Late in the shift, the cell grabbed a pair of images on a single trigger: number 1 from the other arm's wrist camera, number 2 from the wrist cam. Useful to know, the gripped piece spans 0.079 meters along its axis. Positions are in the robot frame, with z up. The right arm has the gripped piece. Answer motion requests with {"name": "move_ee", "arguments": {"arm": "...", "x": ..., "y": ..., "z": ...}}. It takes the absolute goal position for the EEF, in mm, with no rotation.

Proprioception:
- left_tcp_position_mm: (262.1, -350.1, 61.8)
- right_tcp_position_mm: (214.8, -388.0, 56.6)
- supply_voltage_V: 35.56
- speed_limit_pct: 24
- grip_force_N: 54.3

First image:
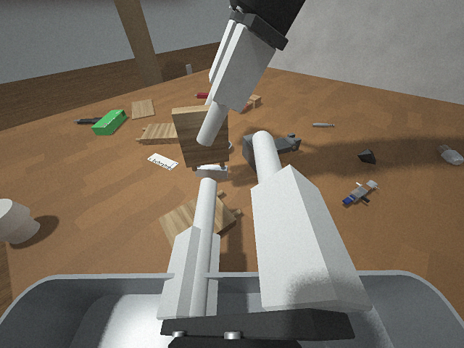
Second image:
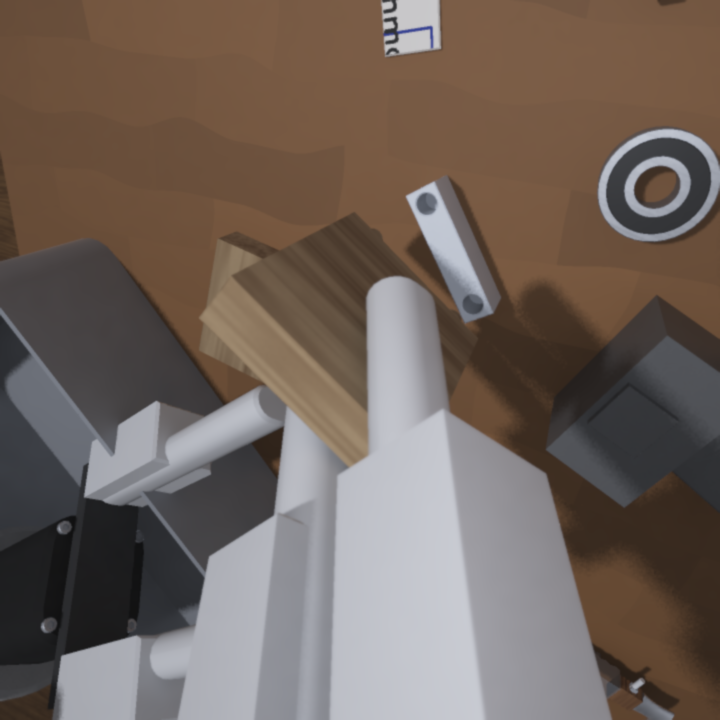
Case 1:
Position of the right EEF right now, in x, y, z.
(214.8, -388.0, 56.6)
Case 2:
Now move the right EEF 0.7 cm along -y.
{"name": "move_ee", "arguments": {"arm": "right", "x": 214.8, "y": -395.0, "z": 56.6}}
